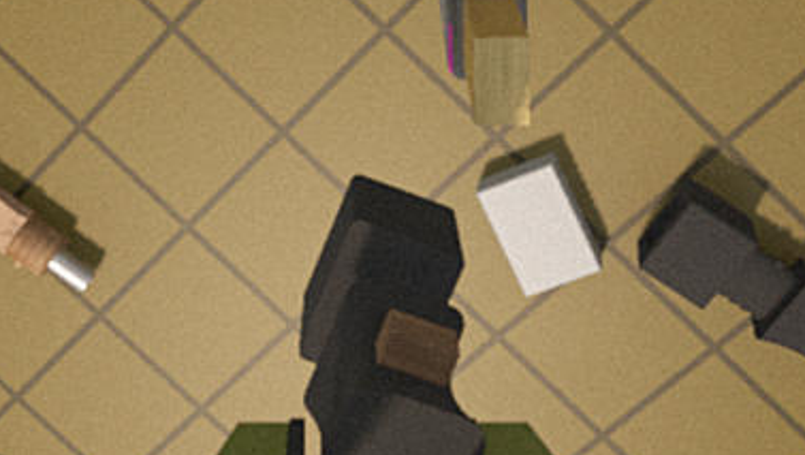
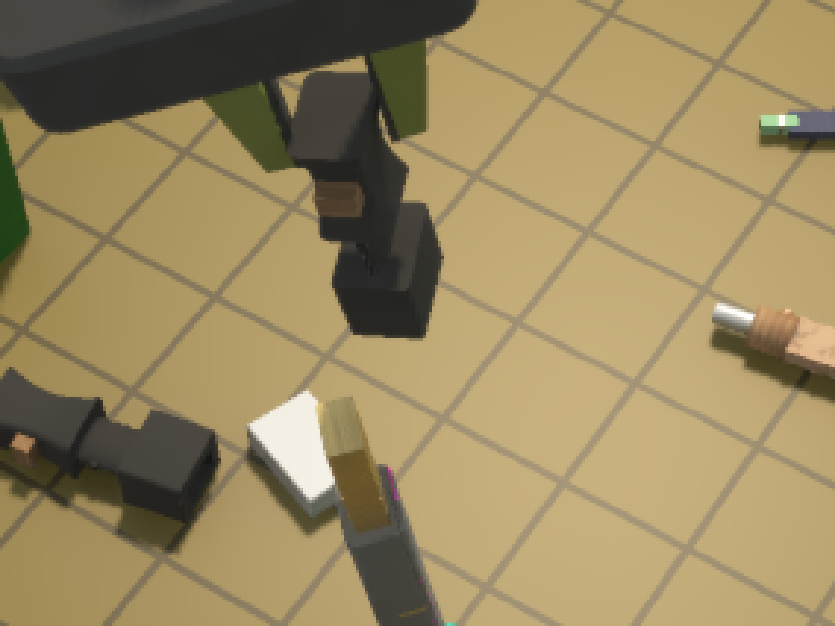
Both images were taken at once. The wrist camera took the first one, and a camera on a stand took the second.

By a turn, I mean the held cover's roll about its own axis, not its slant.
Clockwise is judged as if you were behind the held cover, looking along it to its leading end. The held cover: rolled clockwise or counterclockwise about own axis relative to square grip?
clockwise

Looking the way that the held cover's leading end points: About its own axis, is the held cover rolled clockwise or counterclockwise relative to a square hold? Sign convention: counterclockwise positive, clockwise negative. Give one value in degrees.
-21

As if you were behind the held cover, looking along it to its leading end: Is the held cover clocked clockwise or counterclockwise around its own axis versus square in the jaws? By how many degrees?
clockwise, 21 degrees
